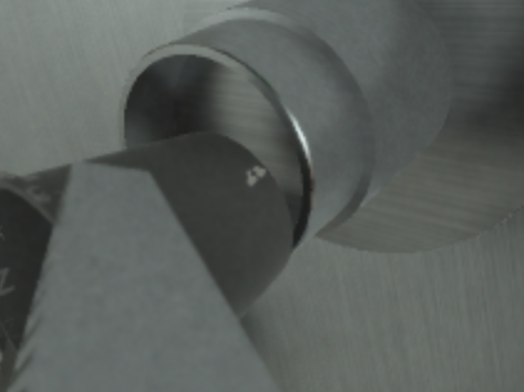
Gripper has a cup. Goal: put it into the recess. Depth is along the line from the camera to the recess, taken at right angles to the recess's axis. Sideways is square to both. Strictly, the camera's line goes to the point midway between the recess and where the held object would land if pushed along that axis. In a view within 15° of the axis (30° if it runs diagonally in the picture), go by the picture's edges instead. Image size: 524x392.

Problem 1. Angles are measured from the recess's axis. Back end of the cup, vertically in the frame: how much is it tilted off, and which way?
3°, up

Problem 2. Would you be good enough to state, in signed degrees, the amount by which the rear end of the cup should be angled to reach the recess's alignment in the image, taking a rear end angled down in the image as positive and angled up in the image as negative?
+3°

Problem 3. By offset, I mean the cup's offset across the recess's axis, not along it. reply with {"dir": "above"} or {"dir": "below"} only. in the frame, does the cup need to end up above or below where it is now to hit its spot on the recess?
{"dir": "above"}

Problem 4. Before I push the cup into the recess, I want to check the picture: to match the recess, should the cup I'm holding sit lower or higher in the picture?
higher

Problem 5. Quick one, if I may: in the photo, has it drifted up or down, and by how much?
Down, 9.6 mm

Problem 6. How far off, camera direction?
1.5 mm too close to the camera.

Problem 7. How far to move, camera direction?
1.5 mm away from the camera.

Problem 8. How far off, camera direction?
1.5 mm too close to the camera.
